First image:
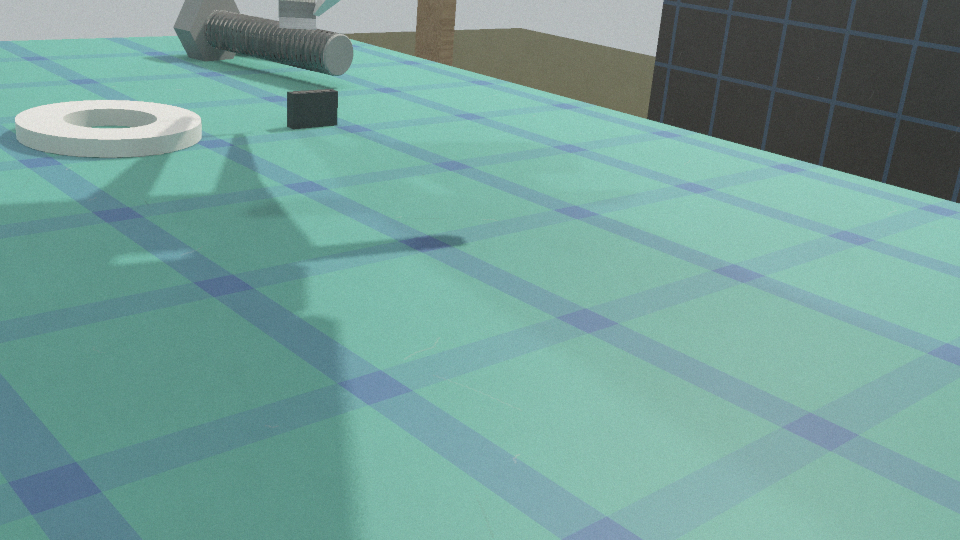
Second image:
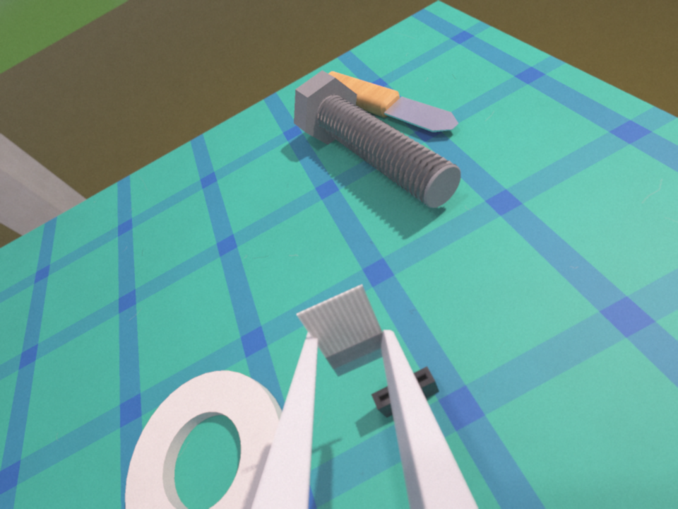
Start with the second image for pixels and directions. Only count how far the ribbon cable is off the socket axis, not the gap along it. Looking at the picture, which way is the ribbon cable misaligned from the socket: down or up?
Up

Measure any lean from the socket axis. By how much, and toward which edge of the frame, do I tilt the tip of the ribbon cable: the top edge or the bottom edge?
11° toward the top edge

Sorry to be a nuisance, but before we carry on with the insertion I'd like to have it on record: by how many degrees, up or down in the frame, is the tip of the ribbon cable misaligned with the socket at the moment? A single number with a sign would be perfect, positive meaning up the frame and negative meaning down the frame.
-11°

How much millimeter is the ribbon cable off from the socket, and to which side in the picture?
6 mm to the left

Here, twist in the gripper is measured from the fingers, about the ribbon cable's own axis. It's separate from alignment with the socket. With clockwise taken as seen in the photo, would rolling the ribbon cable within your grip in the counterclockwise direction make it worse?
Yes

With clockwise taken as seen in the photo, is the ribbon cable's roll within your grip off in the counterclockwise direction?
Yes

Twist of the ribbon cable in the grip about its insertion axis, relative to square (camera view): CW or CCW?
CCW
